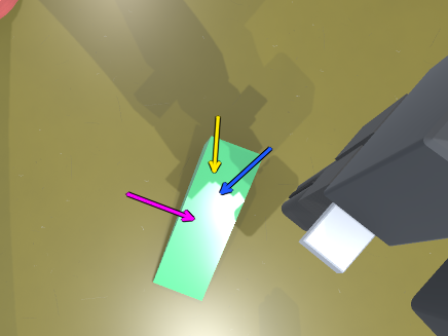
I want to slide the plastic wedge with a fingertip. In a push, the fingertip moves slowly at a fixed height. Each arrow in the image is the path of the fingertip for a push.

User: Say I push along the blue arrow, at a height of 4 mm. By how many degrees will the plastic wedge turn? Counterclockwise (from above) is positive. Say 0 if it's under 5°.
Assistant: 0
